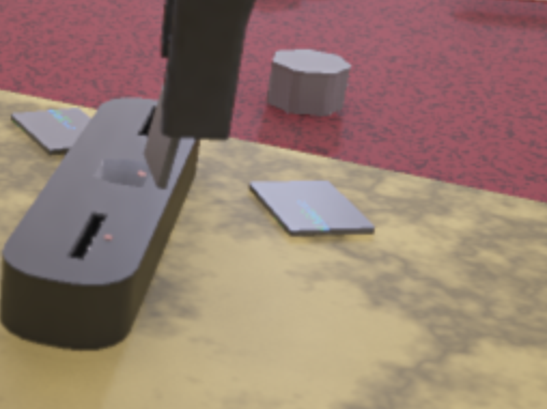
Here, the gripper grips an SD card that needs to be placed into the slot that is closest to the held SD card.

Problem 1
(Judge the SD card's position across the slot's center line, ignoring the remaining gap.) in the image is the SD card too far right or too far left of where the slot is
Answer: too far right
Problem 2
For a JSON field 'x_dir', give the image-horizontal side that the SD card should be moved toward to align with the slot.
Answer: left
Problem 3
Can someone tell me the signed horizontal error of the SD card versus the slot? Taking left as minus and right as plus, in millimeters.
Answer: +13.4 mm
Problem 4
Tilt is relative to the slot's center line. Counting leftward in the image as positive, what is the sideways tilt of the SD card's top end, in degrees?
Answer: -9°
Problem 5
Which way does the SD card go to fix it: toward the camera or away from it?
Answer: Away from the camera, 3.1 mm.
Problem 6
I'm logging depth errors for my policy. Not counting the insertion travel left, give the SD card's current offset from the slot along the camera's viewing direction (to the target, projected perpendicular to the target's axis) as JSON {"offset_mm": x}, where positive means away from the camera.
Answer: {"offset_mm": -3.1}
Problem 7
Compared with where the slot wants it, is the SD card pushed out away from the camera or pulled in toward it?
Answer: Pulled in
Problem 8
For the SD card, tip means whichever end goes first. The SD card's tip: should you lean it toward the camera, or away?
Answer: away
